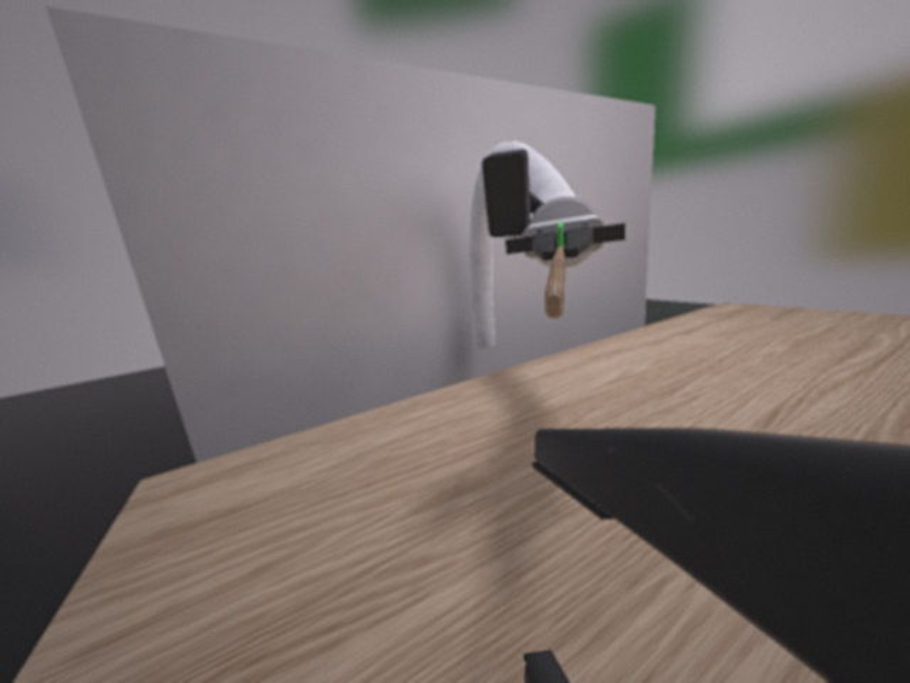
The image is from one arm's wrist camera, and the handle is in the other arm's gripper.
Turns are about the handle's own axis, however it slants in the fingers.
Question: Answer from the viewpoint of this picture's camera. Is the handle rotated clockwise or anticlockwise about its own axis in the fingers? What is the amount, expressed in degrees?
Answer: clockwise, 2 degrees
